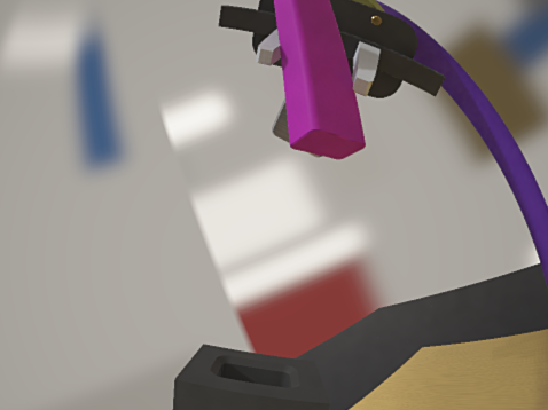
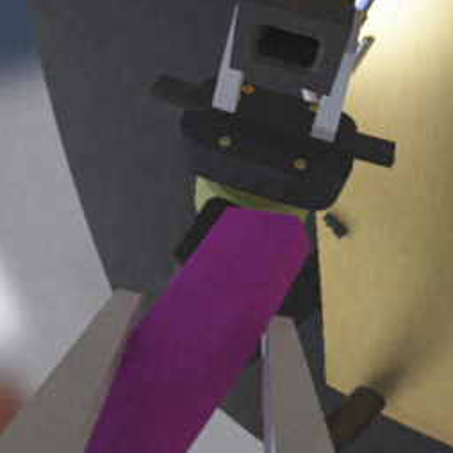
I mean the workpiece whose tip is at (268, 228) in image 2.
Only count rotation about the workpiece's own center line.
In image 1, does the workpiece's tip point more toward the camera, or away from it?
toward

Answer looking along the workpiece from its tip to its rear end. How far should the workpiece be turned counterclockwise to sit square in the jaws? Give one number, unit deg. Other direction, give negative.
28
